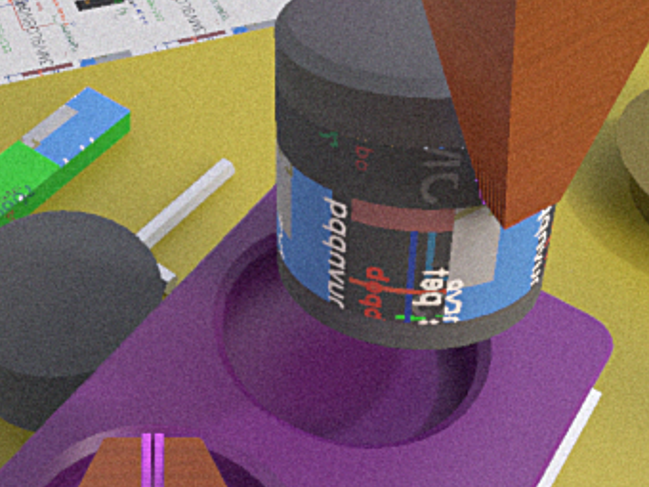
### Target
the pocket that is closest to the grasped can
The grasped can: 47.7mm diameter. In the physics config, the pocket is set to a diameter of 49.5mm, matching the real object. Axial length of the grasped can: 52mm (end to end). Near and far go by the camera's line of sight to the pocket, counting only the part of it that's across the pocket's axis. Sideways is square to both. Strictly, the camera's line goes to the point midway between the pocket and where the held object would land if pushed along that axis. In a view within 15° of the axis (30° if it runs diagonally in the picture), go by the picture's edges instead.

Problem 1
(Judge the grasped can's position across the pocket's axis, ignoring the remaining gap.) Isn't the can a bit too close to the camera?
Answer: No

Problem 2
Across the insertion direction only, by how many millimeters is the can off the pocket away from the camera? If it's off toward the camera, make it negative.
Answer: +6 mm

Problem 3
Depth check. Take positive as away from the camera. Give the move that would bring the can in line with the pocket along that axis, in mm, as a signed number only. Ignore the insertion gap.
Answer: -6

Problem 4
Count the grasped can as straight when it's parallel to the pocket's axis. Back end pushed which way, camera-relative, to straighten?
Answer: Toward the camera.

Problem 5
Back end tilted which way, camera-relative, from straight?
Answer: Away from the camera.

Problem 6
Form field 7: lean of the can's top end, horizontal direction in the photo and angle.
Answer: Left, 9°

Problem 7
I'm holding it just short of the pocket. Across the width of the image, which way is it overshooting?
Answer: To the right.

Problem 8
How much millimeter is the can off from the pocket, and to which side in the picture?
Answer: 7 mm to the right
